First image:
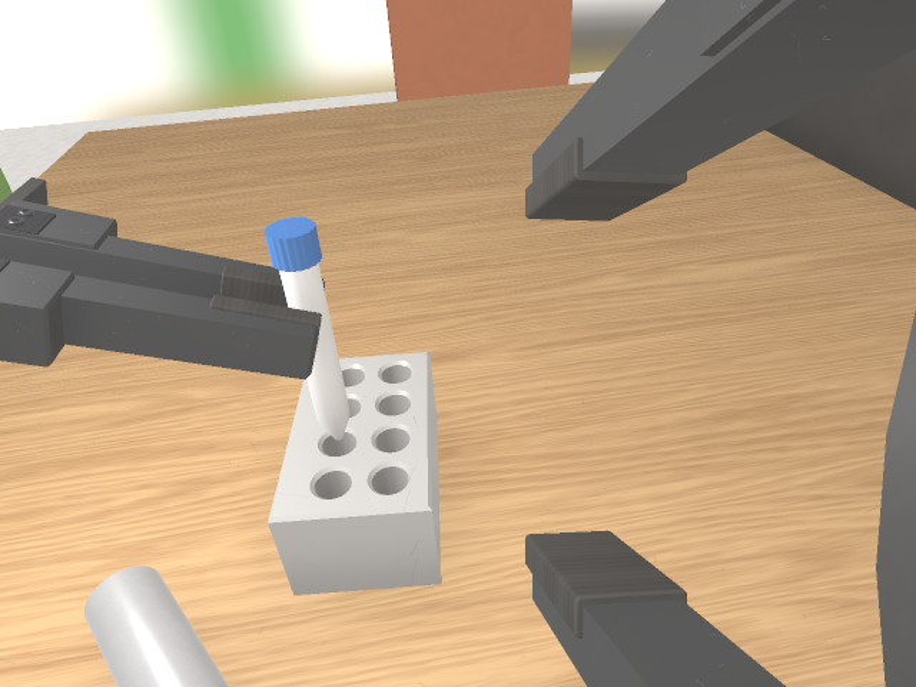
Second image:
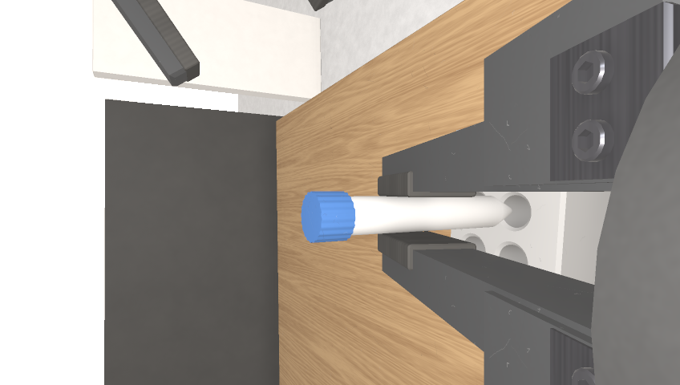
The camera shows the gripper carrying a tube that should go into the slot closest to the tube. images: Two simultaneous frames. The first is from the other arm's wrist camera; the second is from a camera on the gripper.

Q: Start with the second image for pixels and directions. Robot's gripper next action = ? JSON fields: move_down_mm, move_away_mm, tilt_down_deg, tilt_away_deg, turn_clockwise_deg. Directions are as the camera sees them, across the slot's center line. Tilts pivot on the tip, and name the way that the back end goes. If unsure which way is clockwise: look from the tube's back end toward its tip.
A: {"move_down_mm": 0.4, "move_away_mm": -0.4, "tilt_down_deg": 0, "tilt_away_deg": 0, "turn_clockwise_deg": 0}
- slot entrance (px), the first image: (338, 441)
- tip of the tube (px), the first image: (338, 437)
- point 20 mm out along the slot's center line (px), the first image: (331, 408)
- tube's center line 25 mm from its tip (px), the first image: (328, 394)
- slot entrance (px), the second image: (513, 211)
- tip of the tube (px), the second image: (508, 210)
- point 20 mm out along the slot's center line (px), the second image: (483, 212)
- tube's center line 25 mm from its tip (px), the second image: (470, 211)
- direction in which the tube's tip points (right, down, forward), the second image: [0.88, 0.00, 0.47]
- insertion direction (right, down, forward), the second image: [0.88, 0.00, 0.47]
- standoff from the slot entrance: 2.8 mm
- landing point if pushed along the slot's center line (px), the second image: (512, 210)
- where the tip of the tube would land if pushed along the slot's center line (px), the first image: (339, 442)
